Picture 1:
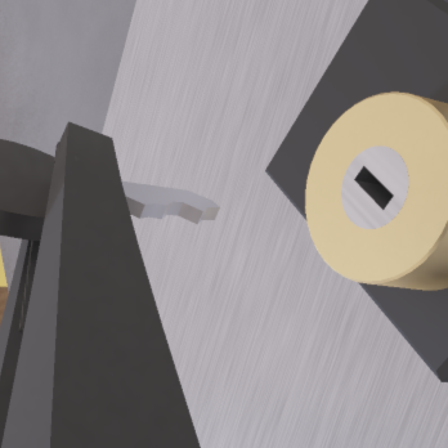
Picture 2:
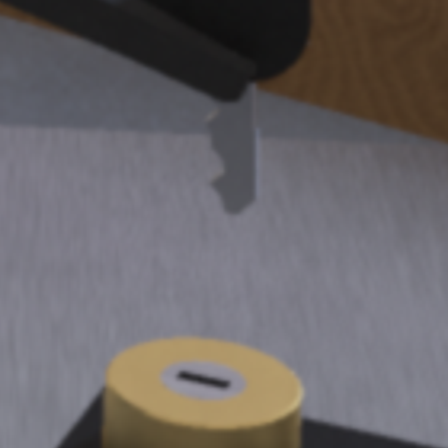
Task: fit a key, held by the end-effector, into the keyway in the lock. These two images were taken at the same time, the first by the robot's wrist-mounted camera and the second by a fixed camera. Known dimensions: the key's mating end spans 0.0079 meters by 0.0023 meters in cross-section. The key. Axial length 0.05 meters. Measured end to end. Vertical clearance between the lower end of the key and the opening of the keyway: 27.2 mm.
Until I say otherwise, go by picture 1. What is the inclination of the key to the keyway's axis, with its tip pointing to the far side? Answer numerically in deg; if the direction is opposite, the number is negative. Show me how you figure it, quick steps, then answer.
If it were straight, the key would be seen about 53° from end-on
It's seen about 49° from end-on
Its tail end leans 53 - 49 = 4° to the near side, so its tip points to the far side
So: 4

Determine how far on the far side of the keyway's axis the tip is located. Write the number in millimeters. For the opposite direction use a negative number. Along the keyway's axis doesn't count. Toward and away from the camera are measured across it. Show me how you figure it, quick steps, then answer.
Picture 1: tip at (213, 210), keyway at (373, 187)
Picture 2: tip at (232, 211), keyway at (203, 380)
Let g be the gap along the axis, d the offset away from picture 1's camera, and s the offset downward in picture 1
s ≈ 7.8 mm
In picture 1 it looks 22.3 mm out along the axis: 0.68 g + 0.73 d - 0.03 s = 22.3
In picture 2 it looks 3.2 mm across the axis (right is positive): 0.97 d - 0.25 s = 3.2
Solving: g = 27.4 mm, d = 5.3 mm
So: 5.3

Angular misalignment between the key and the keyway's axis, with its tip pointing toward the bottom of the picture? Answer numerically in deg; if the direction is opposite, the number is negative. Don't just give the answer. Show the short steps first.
Tip at (213, 210)
30 mm back along its center line: (49, 189)
If it were straight, that would be at (43, 184)
The difference has a component of 3.1 px toward the bottom of the picture
At about 7.08 px/mm, that's 3.1 / 7.08 = 0.4 mm
Its tail end leans asin(0.4 / 30) = 1° that way, so its tip points toward the top of the picture
So: -1

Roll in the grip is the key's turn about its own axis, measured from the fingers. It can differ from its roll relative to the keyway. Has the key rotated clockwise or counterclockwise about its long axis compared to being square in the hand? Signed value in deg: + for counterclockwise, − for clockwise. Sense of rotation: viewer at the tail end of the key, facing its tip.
10

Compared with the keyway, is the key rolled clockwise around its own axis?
no
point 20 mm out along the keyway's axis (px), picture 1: (280, 170)
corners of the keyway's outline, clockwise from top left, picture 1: (363, 165), (394, 195), (383, 210), (354, 179)
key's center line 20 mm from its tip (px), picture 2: (230, 99)
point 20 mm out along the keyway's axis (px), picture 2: (209, 271)
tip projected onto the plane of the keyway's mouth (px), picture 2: (224, 358)
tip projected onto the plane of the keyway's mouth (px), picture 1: (340, 229)
